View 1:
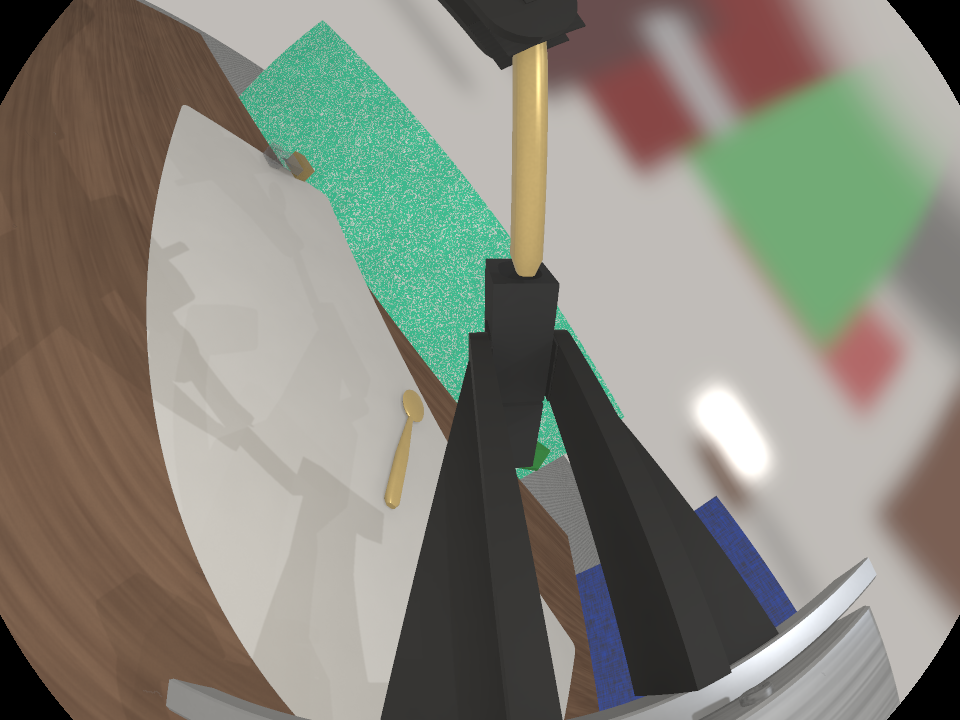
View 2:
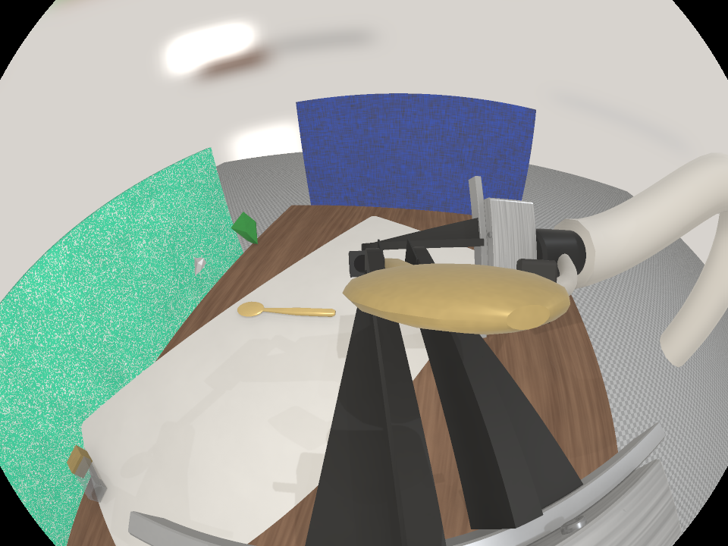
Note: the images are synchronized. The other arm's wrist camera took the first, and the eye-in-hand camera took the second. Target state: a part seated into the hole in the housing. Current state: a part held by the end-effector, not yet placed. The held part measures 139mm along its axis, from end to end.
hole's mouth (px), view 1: (519, 269)
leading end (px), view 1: (525, 272)
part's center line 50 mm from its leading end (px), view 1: (529, 60)
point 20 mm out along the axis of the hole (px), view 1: (522, 193)
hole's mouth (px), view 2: (366, 263)
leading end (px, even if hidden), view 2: (382, 263)
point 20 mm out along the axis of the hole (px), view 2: (369, 264)
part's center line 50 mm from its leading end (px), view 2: (391, 266)
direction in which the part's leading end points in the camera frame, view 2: [0.00, -0.06, 1.00]
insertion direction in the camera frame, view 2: [-0.07, -0.06, 1.00]
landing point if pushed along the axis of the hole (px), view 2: (381, 263)
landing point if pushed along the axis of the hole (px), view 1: (524, 282)

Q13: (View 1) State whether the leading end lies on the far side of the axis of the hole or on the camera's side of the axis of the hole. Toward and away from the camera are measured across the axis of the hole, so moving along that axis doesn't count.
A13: camera's side

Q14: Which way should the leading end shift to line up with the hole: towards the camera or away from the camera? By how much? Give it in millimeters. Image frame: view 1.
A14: away, 9.1 mm

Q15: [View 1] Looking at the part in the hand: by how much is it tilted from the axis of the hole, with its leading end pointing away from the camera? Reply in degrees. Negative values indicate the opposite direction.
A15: -4

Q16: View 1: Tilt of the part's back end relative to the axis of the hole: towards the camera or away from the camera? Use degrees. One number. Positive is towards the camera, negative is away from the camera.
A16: -4

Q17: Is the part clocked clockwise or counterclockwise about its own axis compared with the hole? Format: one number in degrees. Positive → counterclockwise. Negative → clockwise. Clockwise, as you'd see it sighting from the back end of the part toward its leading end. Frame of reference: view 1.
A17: 0

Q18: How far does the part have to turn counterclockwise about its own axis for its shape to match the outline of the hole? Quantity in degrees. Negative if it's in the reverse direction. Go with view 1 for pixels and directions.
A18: 0

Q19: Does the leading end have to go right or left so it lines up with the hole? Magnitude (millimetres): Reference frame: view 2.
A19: left, 9.2 mm
